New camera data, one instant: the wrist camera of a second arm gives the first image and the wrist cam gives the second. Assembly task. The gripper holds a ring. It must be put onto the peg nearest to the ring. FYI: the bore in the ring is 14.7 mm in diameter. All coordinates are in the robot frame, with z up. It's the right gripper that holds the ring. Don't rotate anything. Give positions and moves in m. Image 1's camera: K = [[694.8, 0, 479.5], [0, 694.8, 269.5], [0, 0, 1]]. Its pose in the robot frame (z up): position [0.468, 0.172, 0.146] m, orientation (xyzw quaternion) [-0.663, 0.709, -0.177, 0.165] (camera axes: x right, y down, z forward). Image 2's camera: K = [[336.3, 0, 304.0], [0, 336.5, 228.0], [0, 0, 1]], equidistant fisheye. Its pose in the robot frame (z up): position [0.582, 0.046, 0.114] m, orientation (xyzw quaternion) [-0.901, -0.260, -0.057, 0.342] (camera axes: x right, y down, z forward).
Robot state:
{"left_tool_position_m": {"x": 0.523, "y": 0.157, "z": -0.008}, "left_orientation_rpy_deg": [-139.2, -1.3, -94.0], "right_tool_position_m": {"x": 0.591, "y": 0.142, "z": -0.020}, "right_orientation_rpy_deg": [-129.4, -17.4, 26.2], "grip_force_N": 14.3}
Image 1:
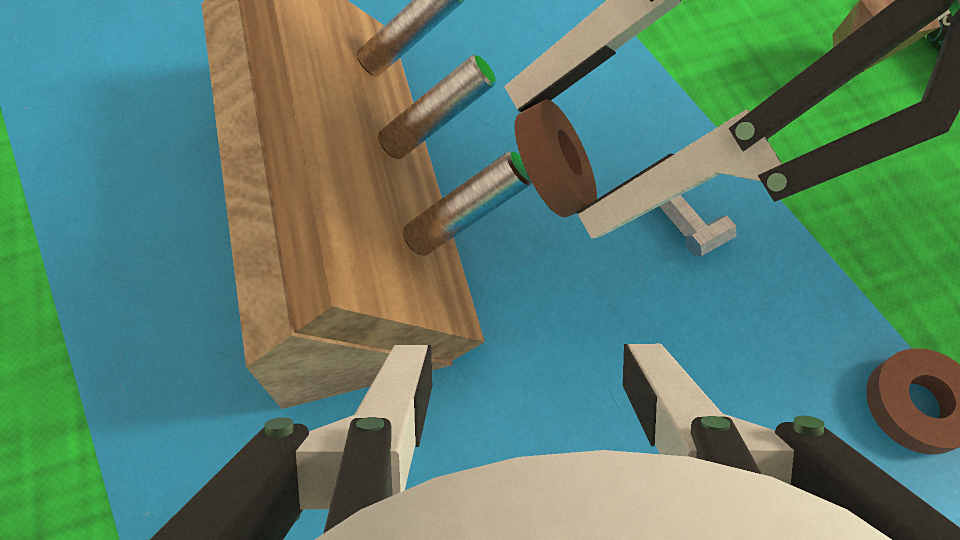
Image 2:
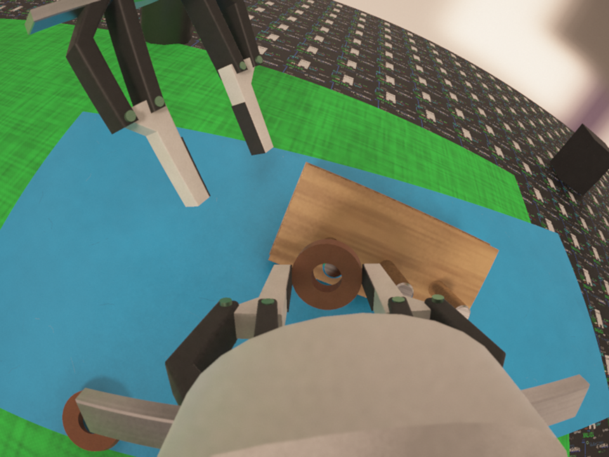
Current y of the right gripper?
0.142
